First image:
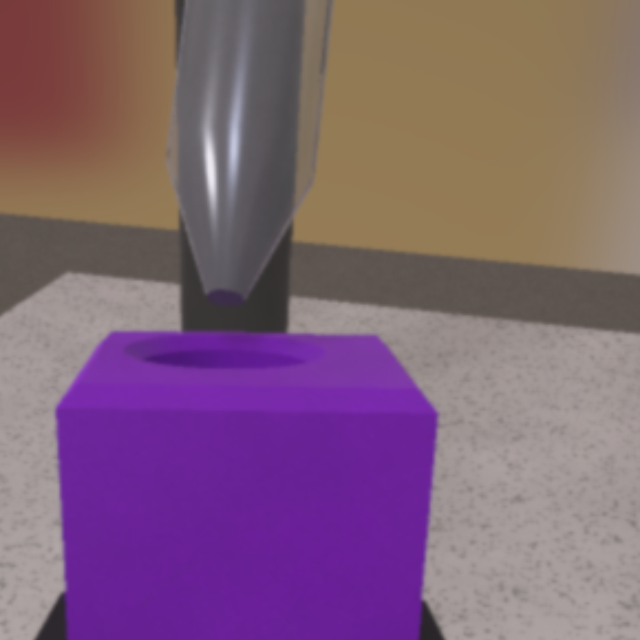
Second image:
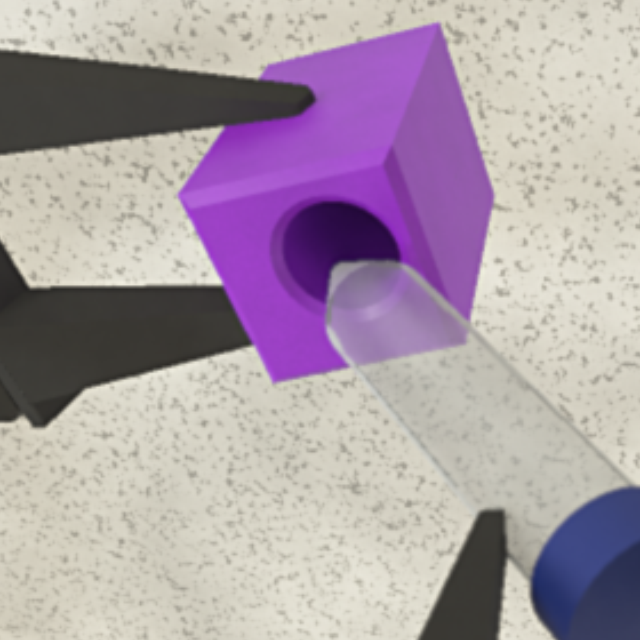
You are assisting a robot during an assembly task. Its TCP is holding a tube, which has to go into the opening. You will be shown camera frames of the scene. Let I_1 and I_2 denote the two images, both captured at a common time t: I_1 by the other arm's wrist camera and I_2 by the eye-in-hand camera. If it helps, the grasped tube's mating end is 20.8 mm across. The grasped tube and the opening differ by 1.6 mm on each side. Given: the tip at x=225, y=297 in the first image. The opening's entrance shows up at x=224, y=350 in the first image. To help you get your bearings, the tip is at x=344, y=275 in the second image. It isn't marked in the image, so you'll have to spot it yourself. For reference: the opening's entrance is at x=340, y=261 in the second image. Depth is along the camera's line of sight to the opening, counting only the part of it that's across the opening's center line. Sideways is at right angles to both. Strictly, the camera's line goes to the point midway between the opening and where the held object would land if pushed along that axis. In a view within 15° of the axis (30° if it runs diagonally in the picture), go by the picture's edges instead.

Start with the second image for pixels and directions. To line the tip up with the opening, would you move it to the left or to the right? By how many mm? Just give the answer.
Left, 1.6 mm

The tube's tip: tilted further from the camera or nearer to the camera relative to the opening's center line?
Further

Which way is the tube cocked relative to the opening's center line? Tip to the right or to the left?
Left

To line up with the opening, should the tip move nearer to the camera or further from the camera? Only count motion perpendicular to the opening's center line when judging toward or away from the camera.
Further
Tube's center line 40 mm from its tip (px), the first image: x=256, y=28
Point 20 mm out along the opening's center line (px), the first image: x=226, y=193
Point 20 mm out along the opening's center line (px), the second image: x=320, y=311
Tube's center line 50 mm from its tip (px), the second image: x=451, y=391
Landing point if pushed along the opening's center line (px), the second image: x=350, y=259
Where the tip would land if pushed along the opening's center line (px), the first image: x=225, y=347
